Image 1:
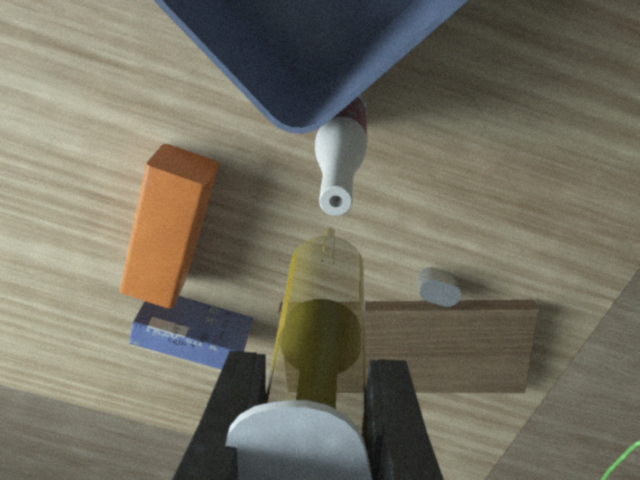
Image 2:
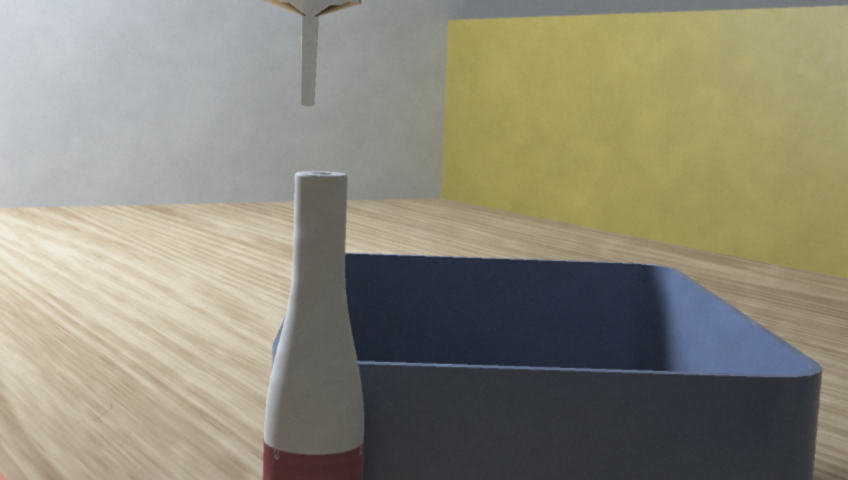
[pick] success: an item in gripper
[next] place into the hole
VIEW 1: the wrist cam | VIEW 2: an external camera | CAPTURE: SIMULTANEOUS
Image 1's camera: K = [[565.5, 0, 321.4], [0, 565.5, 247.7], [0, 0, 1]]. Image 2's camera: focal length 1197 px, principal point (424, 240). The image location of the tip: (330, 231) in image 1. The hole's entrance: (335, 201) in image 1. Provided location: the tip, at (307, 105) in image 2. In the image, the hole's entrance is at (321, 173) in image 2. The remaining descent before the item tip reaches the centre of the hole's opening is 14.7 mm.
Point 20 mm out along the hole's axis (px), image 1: (333, 229)
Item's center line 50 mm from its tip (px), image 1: (322, 328)
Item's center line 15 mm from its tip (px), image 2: (309, 34)
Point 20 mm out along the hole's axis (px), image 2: (324, 80)
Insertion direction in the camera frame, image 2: [-0.04, 0.99, 0.13]
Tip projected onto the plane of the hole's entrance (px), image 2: (305, 173)
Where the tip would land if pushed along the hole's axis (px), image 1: (332, 211)
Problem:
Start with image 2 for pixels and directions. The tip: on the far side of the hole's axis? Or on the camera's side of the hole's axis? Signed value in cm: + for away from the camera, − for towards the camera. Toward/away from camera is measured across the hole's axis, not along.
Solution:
-0.18
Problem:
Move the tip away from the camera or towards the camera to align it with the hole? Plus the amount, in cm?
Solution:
Away, 0.18 cm
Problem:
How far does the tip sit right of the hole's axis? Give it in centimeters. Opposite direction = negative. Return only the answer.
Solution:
-0.34
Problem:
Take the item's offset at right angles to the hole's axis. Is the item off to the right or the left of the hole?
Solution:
It's off to the left.
